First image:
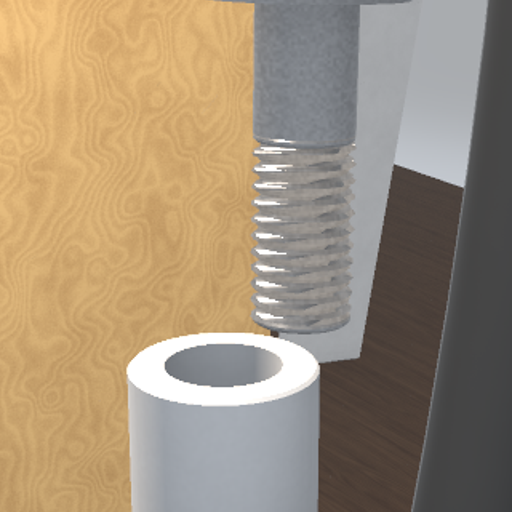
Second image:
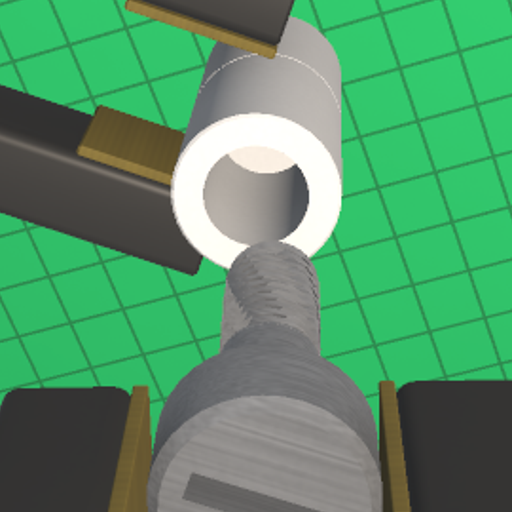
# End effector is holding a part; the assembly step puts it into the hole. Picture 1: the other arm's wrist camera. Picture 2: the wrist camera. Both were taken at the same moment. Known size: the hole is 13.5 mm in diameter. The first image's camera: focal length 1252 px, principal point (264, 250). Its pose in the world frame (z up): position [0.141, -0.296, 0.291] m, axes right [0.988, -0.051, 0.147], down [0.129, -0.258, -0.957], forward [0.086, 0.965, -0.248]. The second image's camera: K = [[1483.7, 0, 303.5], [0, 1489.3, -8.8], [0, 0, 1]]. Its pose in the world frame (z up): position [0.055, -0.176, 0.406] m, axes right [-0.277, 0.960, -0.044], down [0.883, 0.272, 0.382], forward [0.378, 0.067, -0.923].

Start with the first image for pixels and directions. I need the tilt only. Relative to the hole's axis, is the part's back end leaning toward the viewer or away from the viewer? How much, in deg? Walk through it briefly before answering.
Leading end at (300, 319)
30 mm back along its center line: (306, 61)
If it were straight, that would be at (302, 62)
The difference has a component of 1.3 px away from the viewer
At about 1.26 px/mm, that's 1.3 / 1.26 = 1.0 mm
Its back end leans asin(1.0 / 30) = 2° that way, so its leading end points toward the viewer
Answer: Away, 2°

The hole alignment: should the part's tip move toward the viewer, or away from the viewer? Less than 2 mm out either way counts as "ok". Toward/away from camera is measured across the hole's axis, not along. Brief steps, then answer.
The first image: leading end at (300, 319), hole at (223, 364)
The second image: leading end at (272, 282), hole at (256, 196)
Let g be the gap along the axis, d the offset away from the first image's camera, and s the offset to the right in the first image
s ≈ 8.9 mm
In the first image it looks 5.1 mm out along the axis: 0.93 g + 0.37 d - 0.01 s = 5.1
In the second image it looks 3.6 mm across the axis (right is positive): 0.98 d - 0.19 s = 3.6
Solving: g = 3.4 mm, d = 5.4 mm
Answer: Toward

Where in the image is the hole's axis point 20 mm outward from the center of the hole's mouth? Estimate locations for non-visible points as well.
(221, 192)

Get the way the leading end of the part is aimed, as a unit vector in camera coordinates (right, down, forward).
[-0.01, 0.97, 0.25]

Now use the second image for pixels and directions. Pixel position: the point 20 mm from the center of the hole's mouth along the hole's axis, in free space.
(246, 261)

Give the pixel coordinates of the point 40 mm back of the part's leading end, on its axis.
(266, 462)

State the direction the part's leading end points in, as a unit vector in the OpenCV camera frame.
[0.00, -0.26, 0.96]

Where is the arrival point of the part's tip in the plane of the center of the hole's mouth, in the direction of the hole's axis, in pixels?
(273, 270)

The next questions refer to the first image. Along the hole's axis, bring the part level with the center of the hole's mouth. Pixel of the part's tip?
(300, 347)

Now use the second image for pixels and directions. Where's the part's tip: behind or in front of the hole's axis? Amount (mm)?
Behind, 9.8 mm

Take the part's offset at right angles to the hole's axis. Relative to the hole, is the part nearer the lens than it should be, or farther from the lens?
Farther
